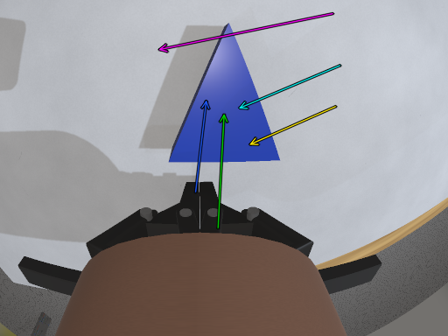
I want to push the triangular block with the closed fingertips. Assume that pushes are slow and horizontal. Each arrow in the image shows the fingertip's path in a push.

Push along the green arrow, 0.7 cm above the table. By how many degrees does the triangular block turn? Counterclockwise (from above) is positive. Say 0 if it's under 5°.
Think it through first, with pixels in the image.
The push goes from (218, 228) to (224, 114).
In the image, it goes mostly up.
The center of mass is at (225, 114).
The push's line passes through the center of mass.
Pushing up, through the center of mass, slides it with almost no turn.
Answer: 0
